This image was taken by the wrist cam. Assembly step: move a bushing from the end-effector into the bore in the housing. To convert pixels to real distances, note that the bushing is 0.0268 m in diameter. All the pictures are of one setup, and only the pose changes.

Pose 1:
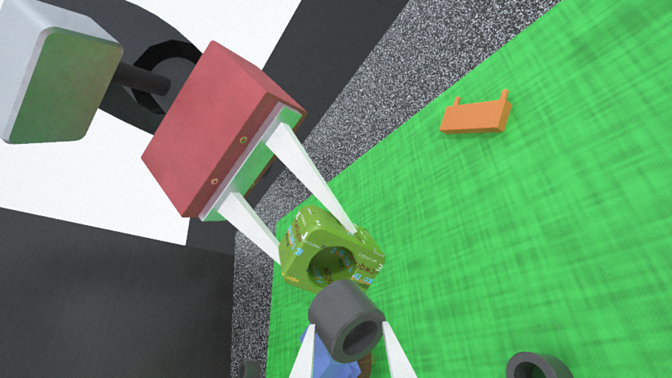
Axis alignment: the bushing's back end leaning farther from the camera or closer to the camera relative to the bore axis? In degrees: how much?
9° farther

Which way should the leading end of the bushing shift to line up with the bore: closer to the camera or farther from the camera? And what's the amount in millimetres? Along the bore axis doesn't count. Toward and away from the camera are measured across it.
6 mm farther

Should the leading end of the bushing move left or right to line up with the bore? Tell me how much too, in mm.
5 mm right
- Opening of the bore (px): (333, 268)
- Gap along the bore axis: 33 mm

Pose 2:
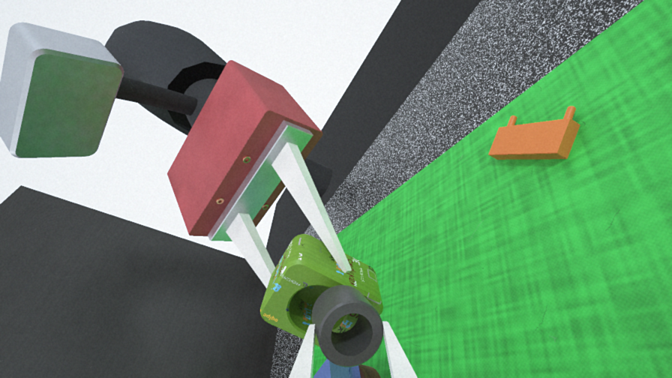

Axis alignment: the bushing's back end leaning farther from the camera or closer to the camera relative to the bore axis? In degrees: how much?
17° closer

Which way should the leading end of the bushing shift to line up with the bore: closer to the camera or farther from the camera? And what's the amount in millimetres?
2 mm farther

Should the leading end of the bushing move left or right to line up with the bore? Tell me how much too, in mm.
11 mm left
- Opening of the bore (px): (317, 311)
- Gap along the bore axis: 5 mm

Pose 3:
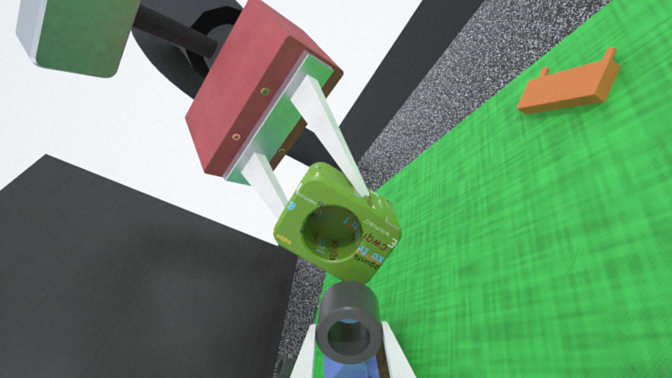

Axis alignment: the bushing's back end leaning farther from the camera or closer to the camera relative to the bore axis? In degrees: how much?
3° closer

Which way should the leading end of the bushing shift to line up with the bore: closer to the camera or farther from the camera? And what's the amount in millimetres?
32 mm closer

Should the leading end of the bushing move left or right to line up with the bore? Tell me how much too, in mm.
10 mm left
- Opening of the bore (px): (332, 234)
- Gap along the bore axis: 8 mm

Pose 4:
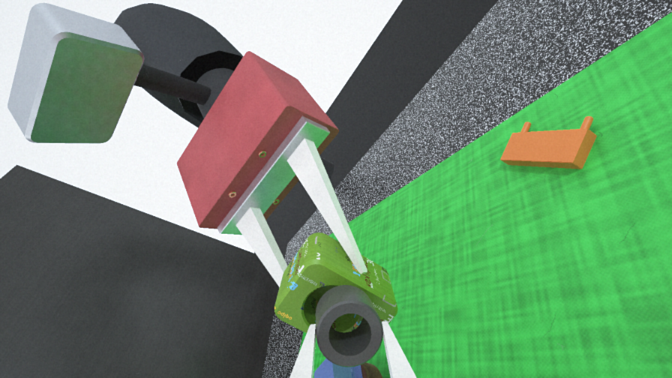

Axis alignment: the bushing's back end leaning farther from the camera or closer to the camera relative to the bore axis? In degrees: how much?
18° closer

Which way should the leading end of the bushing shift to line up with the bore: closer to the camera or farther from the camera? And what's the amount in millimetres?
2 mm farther

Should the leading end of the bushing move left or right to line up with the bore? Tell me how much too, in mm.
6 mm left
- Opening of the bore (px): (332, 311)
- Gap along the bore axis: 4 mm

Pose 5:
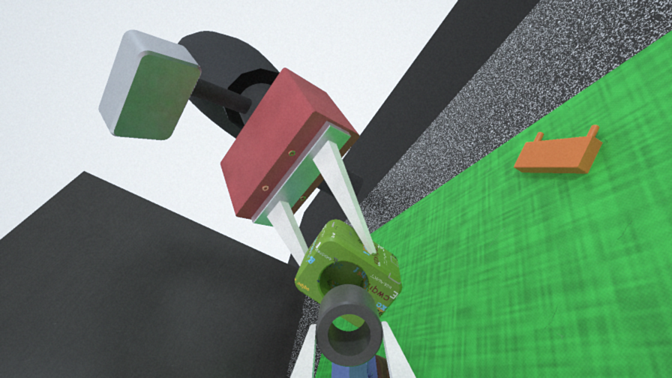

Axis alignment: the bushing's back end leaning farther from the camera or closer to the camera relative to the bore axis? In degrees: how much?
13° closer

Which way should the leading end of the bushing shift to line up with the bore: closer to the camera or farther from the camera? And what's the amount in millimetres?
3 mm farther

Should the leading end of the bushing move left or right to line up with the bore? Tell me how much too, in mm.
4 mm left
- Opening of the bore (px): (343, 285)
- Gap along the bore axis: 28 mm

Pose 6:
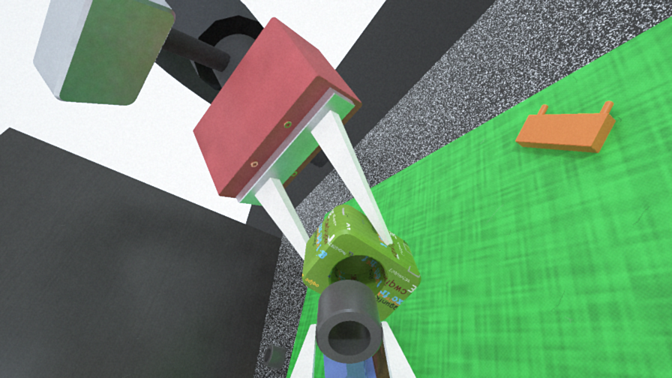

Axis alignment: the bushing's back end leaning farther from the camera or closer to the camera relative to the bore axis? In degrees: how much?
5° closer

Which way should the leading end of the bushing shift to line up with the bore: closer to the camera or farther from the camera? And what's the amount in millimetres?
3 mm closer

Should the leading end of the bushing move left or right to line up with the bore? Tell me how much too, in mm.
6 mm right
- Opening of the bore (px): (358, 280)
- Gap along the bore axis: 13 mm

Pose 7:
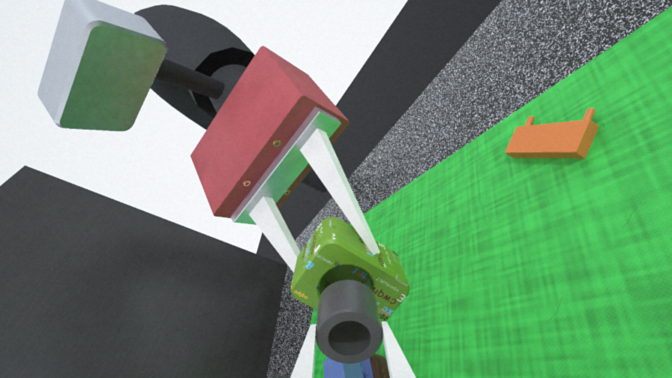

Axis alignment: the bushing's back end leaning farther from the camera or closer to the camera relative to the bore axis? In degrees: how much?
0°

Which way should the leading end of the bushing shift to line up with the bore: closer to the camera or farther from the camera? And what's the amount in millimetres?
0 mm

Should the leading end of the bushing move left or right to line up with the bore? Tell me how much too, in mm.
0 mm
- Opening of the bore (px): (346, 290)
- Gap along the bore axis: 11 mm
